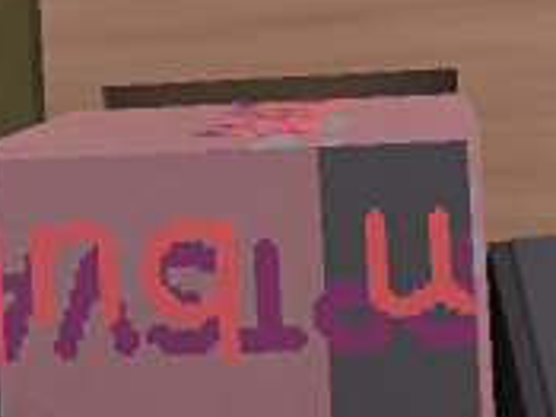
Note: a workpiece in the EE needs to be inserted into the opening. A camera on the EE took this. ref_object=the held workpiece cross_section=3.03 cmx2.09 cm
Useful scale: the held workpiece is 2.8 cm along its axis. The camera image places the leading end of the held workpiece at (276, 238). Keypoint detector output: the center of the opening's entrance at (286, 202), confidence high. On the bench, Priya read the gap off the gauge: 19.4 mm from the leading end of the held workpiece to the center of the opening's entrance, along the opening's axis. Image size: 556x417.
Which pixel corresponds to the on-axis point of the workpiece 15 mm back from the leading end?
(255, 273)
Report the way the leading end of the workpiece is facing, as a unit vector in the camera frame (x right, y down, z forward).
[0.08, 0.01, 1.00]
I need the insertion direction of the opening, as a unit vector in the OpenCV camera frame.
[-0.01, 0.01, 1.00]
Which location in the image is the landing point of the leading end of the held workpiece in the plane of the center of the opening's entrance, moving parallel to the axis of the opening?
(274, 203)
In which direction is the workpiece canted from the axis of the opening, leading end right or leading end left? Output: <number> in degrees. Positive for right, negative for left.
+6
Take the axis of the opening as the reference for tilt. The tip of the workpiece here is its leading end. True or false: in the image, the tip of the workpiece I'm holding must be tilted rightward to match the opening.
False
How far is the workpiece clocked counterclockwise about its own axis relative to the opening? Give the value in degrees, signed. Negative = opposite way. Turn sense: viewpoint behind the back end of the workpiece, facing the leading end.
0
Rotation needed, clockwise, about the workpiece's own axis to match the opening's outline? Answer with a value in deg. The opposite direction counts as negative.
0
